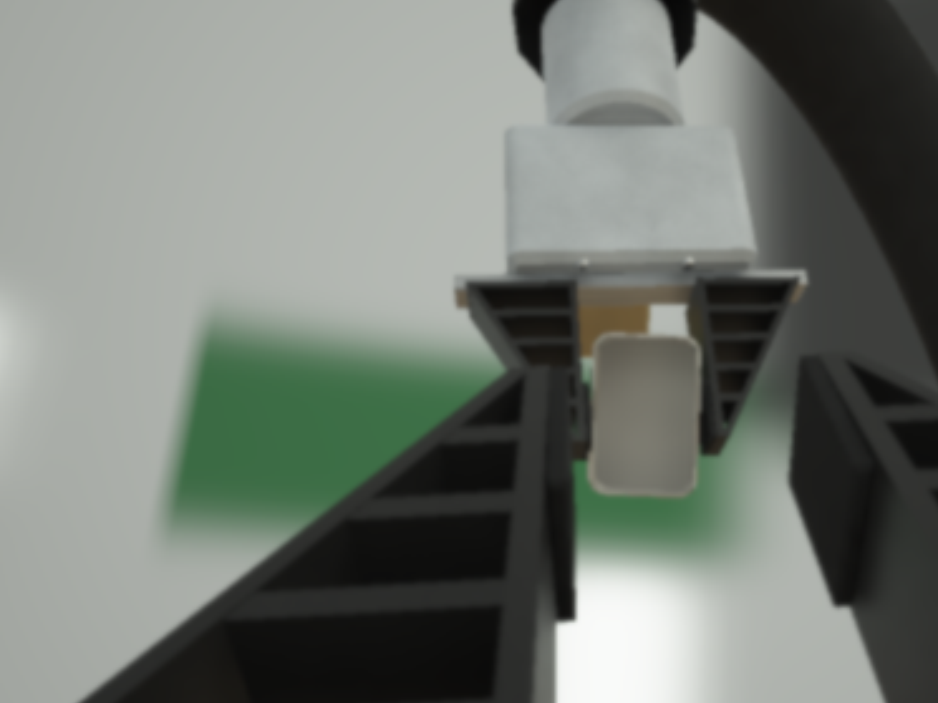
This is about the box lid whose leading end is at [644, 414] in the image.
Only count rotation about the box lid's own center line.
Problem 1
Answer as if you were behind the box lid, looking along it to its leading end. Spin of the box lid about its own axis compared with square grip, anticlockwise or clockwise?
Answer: Anticlockwise

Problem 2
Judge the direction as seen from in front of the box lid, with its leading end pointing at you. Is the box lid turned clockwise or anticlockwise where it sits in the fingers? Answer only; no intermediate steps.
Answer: Clockwise

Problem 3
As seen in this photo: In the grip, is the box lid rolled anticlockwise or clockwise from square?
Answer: Clockwise
